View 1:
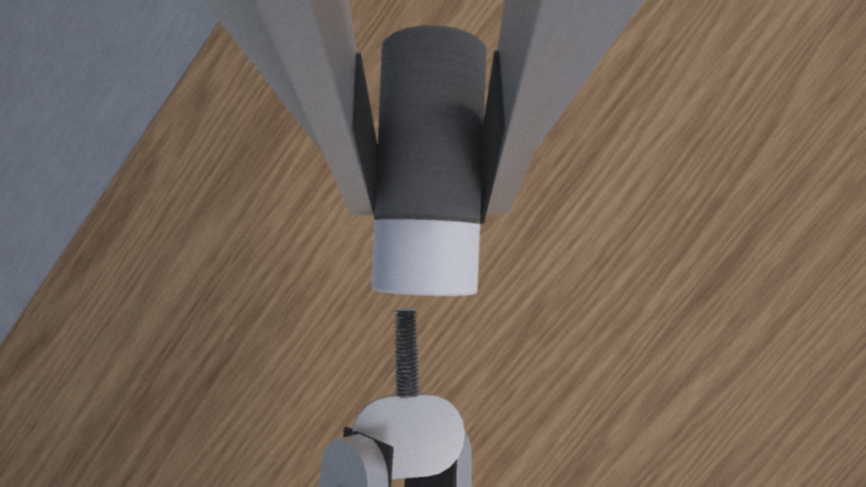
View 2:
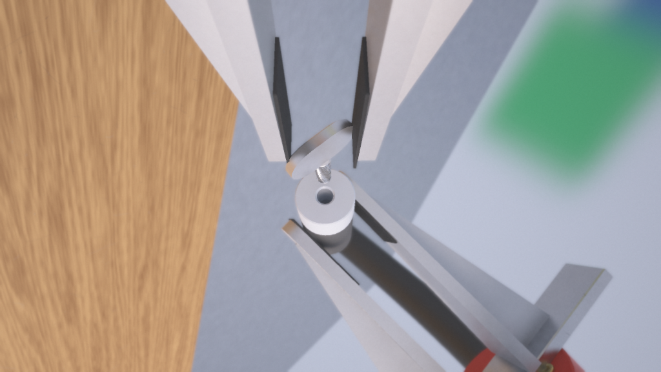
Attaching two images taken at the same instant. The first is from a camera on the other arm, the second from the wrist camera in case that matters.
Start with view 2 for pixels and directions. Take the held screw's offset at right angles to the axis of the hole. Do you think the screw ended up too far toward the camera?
No

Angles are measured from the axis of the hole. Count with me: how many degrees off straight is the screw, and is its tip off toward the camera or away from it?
5 degrees, away from the camera.

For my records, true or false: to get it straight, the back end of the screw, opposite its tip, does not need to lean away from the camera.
False

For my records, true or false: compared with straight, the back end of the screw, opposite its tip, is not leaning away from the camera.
True
